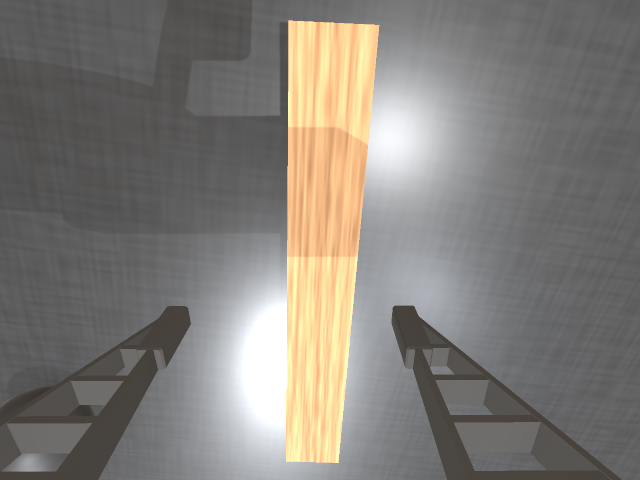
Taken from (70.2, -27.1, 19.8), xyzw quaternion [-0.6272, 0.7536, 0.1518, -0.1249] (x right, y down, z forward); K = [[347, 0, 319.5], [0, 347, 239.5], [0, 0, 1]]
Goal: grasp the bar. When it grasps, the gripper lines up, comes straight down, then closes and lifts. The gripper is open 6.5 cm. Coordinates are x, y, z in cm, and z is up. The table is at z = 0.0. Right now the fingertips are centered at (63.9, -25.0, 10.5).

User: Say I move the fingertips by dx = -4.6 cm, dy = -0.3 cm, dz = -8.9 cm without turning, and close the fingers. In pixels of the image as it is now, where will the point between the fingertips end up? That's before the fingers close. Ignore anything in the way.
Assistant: (323, 291)

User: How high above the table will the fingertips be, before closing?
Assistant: 1.6 cm

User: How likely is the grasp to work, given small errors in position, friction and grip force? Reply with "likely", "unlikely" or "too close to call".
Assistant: likely
